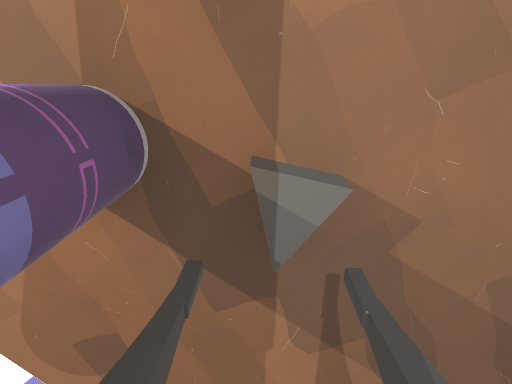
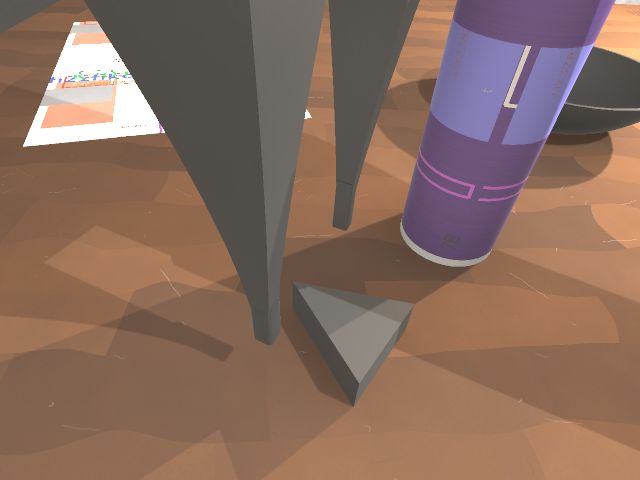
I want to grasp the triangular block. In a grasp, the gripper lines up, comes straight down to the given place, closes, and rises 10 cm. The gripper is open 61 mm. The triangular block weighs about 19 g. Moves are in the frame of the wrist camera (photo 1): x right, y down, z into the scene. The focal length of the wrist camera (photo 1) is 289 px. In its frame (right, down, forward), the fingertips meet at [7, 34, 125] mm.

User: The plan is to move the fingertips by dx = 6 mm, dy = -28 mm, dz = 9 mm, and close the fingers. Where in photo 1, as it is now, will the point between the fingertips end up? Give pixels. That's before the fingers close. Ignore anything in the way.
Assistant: [285, 204]

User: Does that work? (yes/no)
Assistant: yes

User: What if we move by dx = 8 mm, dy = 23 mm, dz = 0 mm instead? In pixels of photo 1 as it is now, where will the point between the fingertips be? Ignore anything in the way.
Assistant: [292, 324]

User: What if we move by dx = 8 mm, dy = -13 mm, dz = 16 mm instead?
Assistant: [286, 234]

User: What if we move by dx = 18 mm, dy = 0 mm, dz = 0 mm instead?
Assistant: [315, 270]

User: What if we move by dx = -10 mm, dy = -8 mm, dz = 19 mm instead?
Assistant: [251, 244]

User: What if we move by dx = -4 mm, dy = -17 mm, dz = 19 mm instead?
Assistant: [263, 225]
